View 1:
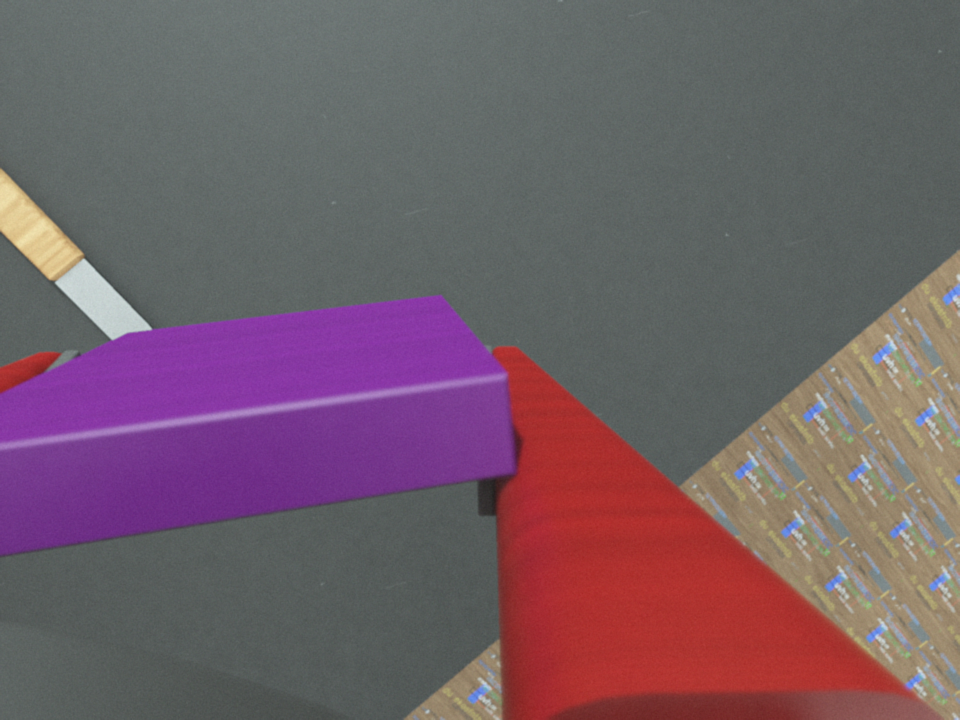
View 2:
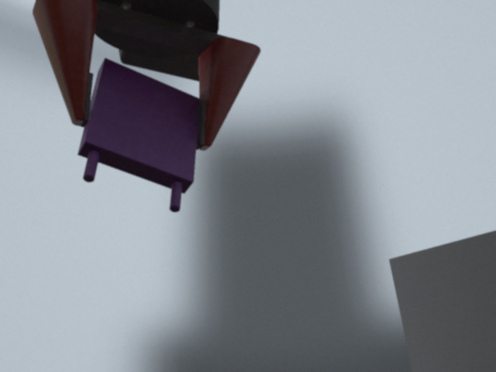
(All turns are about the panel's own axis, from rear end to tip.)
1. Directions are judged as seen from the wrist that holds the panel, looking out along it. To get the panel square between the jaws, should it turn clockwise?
yes
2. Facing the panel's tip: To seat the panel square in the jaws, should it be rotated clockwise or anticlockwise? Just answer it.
anticlockwise
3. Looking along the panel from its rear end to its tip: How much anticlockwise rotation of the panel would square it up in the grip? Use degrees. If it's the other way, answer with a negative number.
-5
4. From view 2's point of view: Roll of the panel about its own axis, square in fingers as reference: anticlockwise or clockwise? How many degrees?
5° clockwise
